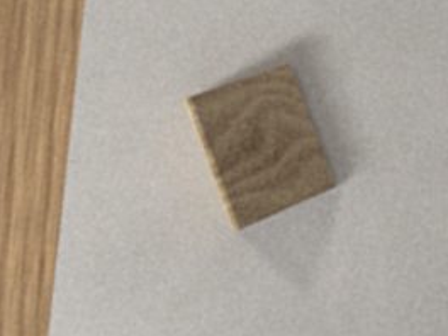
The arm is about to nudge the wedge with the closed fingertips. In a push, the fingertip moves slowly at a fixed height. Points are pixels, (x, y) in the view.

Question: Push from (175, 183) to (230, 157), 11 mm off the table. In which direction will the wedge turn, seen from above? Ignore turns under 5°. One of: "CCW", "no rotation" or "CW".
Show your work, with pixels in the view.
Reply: In the view, it goes mostly right.
The center of mass is at (247, 149).
The push's line passes through the center of mass.
Pushing right, through the center of mass, slides it with almost no turn.
Answer: no rotation
